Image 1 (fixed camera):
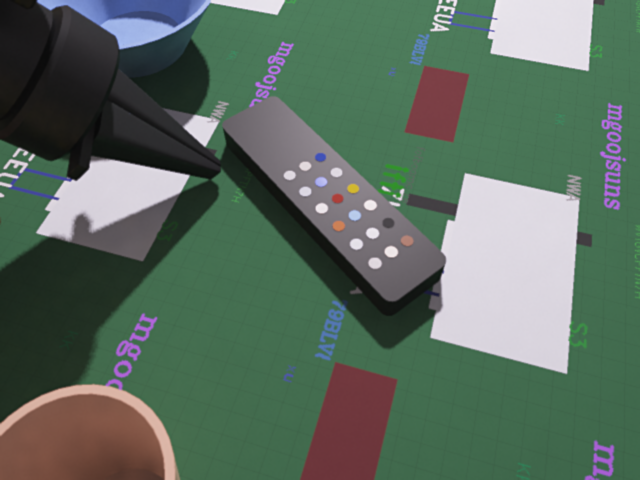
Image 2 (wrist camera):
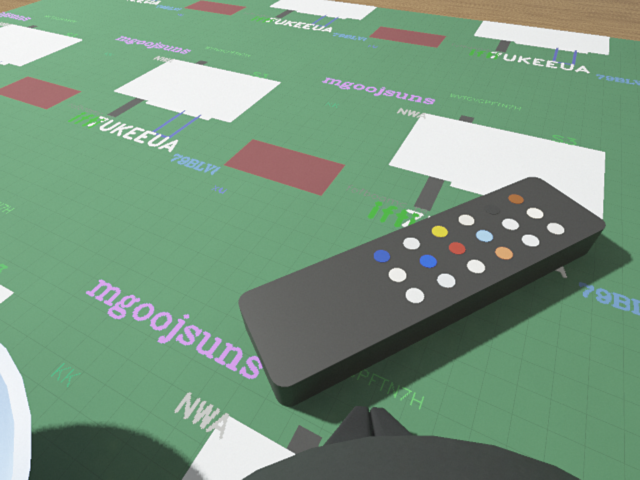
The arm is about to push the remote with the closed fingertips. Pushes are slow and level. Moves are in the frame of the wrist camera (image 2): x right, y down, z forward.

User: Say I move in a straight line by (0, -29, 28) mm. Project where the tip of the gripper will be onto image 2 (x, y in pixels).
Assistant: (359, 319)

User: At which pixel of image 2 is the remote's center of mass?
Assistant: (431, 271)

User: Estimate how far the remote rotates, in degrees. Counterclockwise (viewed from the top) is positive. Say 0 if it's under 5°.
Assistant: -12

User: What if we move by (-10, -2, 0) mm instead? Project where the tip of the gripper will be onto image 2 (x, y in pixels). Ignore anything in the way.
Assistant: (340, 413)

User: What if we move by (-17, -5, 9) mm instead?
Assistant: (319, 397)

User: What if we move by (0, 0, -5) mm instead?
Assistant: (371, 427)

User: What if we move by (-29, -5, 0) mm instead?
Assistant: (284, 406)
